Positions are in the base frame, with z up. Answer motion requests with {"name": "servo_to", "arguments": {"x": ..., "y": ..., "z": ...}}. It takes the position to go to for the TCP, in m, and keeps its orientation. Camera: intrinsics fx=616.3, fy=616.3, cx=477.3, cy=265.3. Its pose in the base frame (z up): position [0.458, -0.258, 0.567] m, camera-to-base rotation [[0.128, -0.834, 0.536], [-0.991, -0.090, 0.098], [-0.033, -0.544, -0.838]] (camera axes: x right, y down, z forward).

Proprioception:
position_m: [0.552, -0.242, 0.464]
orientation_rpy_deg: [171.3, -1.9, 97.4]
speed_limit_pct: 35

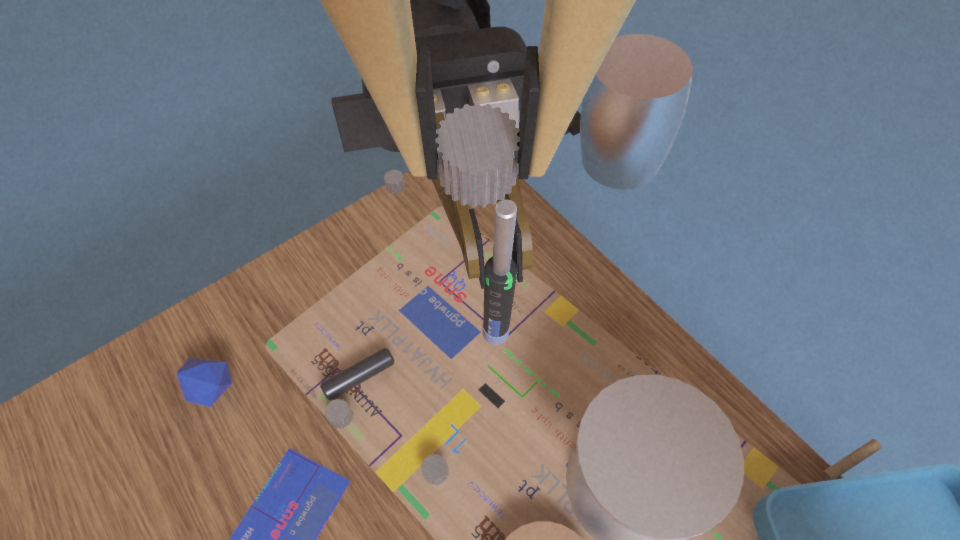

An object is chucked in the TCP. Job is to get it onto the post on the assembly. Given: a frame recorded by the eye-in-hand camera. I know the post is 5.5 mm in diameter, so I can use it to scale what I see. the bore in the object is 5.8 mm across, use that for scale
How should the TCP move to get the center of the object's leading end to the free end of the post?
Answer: {"name": "servo_to", "arguments": {"x": 0.551, "y": -0.249, "z": 0.453}}
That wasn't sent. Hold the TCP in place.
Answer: {"name": "servo_to", "arguments": {"x": 0.552, "y": -0.242, "z": 0.464}}
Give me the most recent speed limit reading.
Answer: 35%
